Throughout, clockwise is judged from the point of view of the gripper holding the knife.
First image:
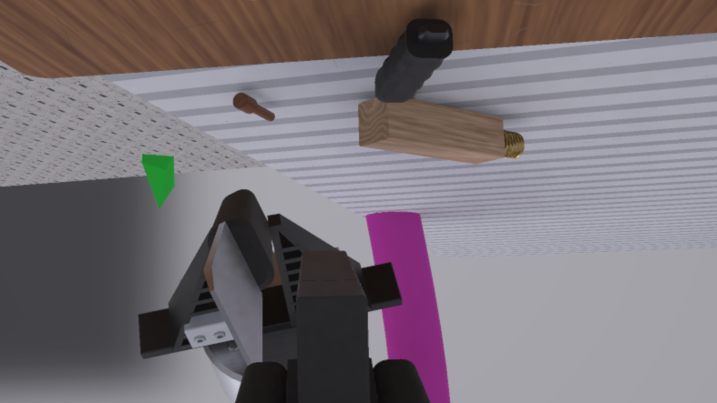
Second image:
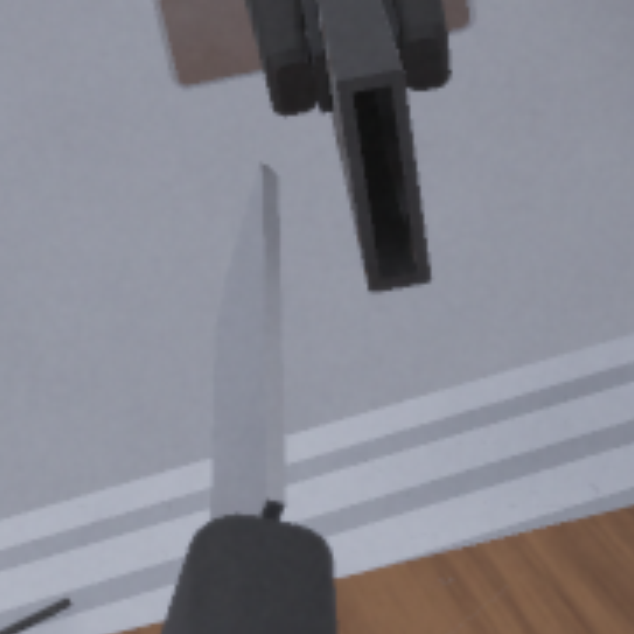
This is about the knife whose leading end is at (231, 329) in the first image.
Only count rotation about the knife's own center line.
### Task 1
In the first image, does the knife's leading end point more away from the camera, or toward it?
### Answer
Toward

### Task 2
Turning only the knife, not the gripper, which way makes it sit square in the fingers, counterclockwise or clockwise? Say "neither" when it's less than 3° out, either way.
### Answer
Counterclockwise

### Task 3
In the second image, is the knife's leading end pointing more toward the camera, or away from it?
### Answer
Away

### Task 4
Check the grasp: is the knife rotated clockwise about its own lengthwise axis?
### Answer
Yes
